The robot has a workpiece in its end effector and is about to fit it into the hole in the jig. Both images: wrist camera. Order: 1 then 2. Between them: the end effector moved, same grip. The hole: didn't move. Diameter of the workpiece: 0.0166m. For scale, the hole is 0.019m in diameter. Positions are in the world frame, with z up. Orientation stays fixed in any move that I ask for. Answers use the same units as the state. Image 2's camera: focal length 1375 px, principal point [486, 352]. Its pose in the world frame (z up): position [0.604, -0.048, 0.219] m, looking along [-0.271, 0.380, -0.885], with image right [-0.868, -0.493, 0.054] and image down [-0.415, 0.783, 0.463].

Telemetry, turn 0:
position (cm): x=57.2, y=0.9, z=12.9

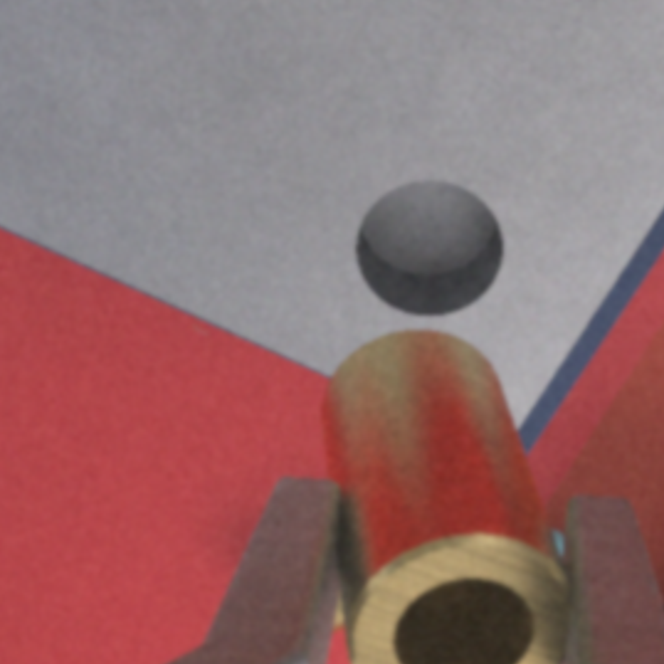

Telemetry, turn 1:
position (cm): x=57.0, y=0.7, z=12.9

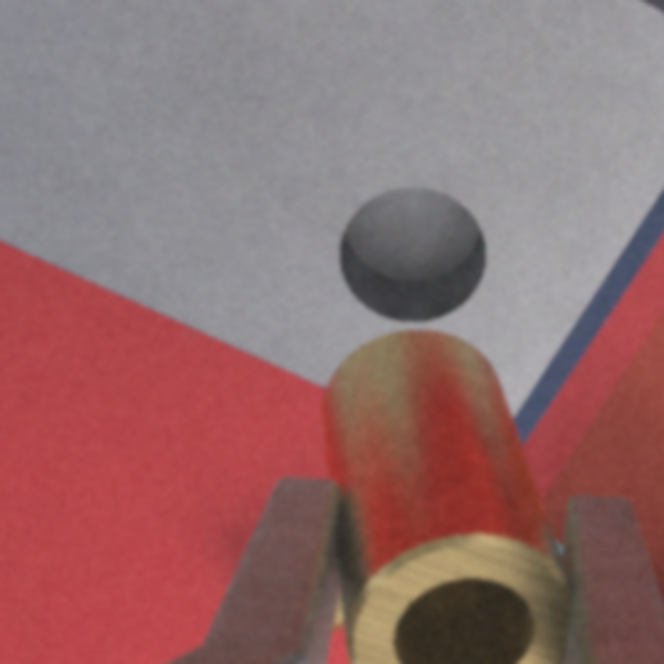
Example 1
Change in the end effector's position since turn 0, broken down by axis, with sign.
x=-0.2, y=-0.2, z=0.0

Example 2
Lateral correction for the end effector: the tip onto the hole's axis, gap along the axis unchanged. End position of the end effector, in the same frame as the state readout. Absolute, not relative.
x=56.5, y=1.5, z=12.9
